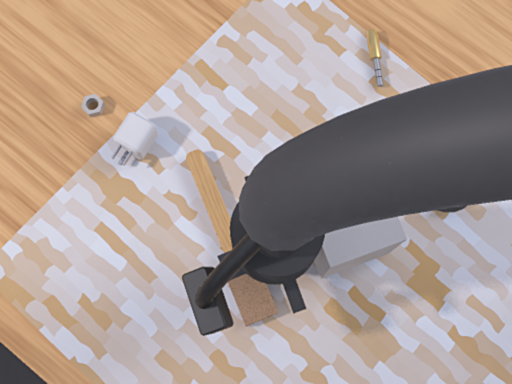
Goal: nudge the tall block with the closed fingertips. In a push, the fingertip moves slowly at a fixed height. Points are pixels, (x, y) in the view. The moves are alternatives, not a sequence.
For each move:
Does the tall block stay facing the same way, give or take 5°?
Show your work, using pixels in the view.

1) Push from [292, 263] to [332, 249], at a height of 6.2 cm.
Center of mass: [354, 243]
The line of the push goes through the center of mass.
That leaves almost no lever to turn it.
Answer: Yes.

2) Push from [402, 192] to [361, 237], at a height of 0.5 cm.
Center of mass: [354, 243]
Looking along the push, its line passes 0.1 cm left of the center of mass.
That leaves almost no lever to turn it.
Answer: Yes.
